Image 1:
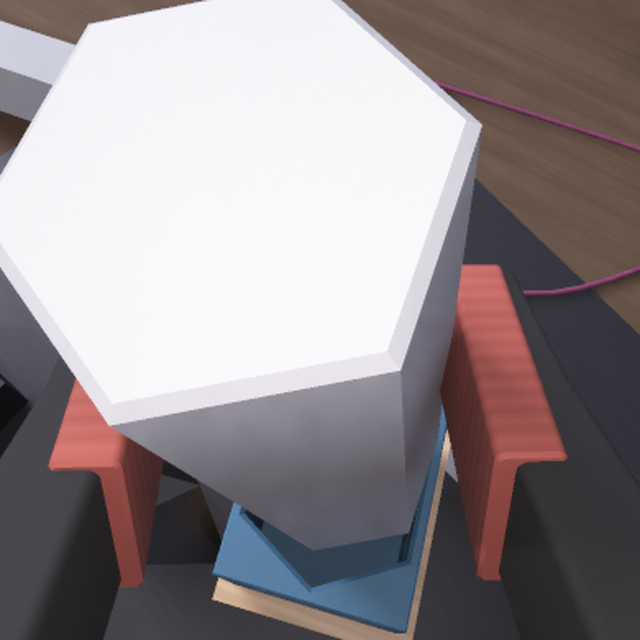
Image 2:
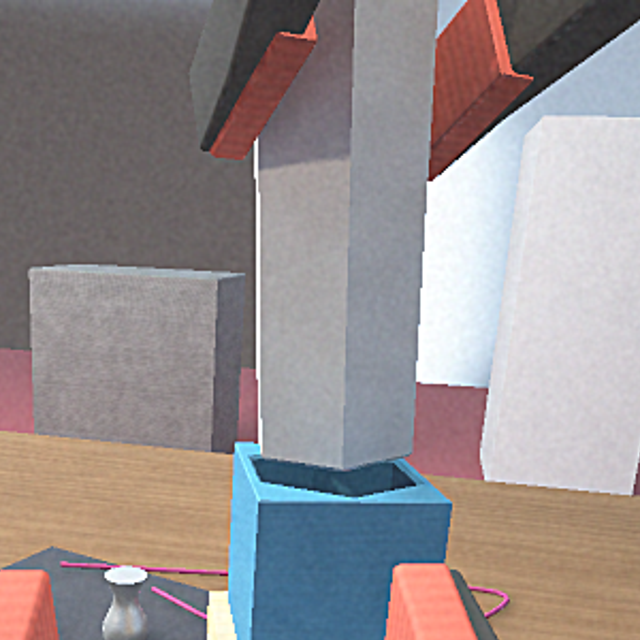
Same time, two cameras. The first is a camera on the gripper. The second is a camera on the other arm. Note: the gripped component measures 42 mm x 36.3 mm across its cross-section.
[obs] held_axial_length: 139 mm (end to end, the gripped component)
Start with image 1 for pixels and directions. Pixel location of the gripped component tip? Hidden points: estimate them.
[346, 457]
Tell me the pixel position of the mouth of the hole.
[336, 486]
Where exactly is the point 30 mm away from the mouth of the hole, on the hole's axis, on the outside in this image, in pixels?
[335, 463]
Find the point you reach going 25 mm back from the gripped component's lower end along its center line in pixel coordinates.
[337, 436]
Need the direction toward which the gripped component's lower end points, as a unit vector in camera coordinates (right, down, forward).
[0.11, 0.44, 0.89]
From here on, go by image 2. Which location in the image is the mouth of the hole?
[332, 469]
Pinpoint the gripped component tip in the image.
[331, 446]
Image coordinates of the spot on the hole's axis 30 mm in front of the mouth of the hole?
[342, 347]
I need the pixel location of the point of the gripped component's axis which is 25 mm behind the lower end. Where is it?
[333, 348]
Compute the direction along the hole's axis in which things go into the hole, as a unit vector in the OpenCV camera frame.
[-0.04, 0.95, 0.31]
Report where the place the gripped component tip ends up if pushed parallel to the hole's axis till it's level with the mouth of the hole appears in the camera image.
[330, 462]
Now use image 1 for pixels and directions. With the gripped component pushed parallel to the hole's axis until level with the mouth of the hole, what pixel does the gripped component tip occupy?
[346, 460]
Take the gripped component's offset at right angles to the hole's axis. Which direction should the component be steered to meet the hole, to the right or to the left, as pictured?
It should be steered to the left.
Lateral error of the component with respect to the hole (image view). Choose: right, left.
Right
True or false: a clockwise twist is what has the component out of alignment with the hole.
True
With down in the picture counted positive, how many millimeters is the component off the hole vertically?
-6 mm
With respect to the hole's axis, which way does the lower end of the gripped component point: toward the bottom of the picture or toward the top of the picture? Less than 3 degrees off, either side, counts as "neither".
neither
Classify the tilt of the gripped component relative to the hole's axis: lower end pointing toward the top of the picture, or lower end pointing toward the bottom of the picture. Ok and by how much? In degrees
1.1 degrees up
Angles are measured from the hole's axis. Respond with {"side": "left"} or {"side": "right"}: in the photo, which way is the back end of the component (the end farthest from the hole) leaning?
{"side": "left"}
